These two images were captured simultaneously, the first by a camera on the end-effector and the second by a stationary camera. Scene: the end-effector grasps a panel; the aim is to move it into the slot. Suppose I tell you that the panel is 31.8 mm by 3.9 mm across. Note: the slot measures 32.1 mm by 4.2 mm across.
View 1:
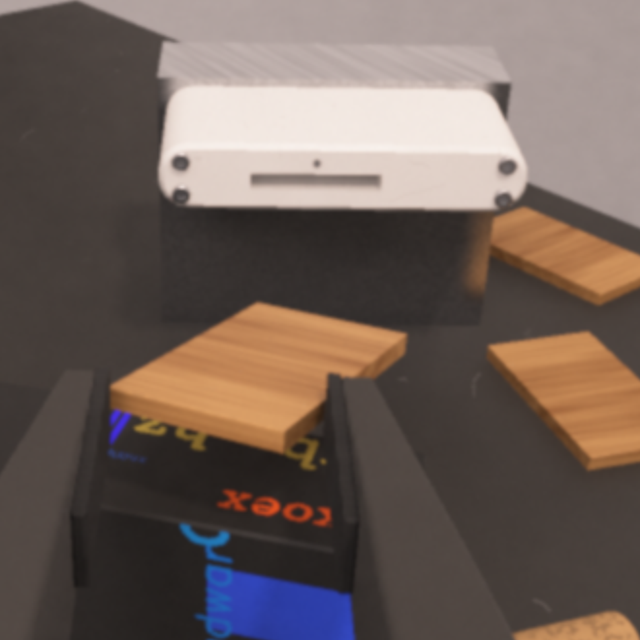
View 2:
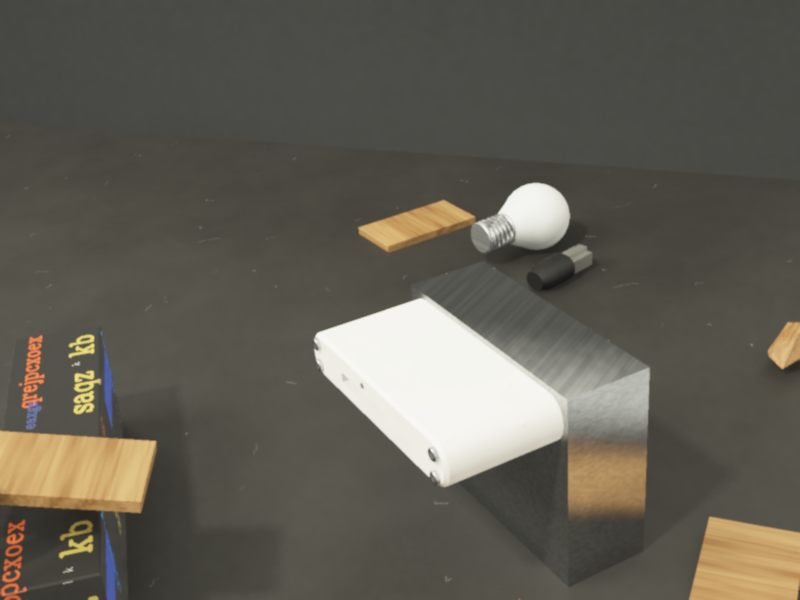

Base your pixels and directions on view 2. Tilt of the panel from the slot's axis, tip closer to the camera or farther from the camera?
Closer
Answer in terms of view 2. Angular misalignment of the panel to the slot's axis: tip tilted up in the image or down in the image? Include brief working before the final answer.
Tip at [149, 475]
30 mm back along its center line: [47, 469]
If it were straight, that would be at [50, 511]
The difference has a component of 41.4 px up in the image
At about 3.39 px/mm, that's 41.4 / 3.39 = 12.2 mm
Its rear end leans asin(12.2 / 30) = 24° that way, so its tip points down in the image
Answer: Down
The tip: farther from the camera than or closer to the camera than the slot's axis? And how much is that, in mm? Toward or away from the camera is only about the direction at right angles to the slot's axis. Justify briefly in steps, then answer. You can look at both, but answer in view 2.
View 2: tip at [149, 475], slot at [363, 398]
View 1: tip at [329, 327], slot at [316, 182]
Let g be the gap along the axis, d the offset away from view 2's camera, and s the offset downward in view 2
s ≈ -0.4 mm
In view 2 it looks 68.9 mm out along the axis: 0.94 g + 0.35 d = 68.9
In view 1 it looks -1.0 mm across the axis (right is positive): -0.9 d + 0.43 s = -1.0
Solving: g = 73.0 mm, d = 0.9 mm
Answer: Farther, 0.9 mm
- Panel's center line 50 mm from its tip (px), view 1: [215, 404]
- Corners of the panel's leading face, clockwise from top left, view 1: [257, 302], [407, 334], [404, 353], [256, 320]
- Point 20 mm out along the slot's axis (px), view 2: [308, 418]
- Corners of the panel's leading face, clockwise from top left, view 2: [156, 441], [156, 451], [140, 512], [141, 501]
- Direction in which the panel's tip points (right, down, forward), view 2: [0.99, 0.08, 0.10]
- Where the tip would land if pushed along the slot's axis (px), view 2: [362, 397]
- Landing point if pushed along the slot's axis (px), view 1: [312, 182]
